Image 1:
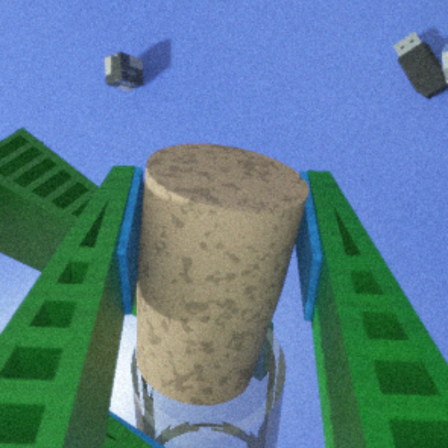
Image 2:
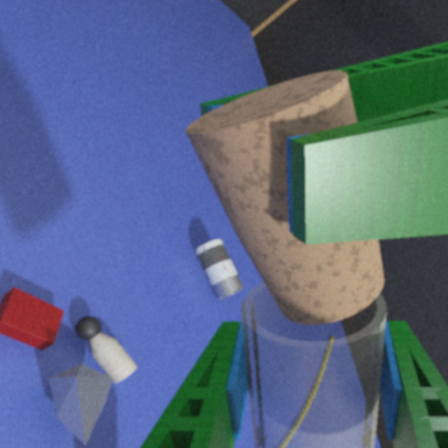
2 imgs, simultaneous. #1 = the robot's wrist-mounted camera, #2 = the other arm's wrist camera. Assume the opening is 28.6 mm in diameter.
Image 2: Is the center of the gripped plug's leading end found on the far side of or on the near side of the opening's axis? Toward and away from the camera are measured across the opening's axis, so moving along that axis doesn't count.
Near side
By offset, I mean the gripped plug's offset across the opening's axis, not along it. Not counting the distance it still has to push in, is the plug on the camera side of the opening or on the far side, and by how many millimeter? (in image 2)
On the camera side, 0.8 mm.
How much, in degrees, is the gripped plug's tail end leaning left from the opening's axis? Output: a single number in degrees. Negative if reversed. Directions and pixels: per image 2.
17
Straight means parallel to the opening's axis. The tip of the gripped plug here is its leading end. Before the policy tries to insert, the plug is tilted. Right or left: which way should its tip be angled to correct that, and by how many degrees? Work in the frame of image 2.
Left, 17 degrees
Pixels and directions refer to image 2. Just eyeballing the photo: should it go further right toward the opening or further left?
It should go further left.
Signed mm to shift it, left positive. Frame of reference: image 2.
3.8 mm
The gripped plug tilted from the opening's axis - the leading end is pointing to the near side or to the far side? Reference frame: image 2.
Far side
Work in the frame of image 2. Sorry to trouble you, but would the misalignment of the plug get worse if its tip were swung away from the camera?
Yes
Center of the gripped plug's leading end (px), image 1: (194, 361)
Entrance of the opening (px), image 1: (208, 361)
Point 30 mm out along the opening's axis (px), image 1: (209, 260)
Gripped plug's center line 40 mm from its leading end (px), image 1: (225, 182)
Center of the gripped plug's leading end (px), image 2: (331, 290)
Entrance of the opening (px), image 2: (314, 304)
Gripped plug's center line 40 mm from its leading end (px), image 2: (268, 111)
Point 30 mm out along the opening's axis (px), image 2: (314, 174)
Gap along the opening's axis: 0.0040 m
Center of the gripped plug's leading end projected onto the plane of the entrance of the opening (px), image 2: (330, 306)
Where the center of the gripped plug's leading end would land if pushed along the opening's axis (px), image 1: (194, 373)
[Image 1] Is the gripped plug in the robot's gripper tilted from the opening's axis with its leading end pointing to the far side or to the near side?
Near side
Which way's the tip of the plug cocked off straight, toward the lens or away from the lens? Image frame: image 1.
Toward
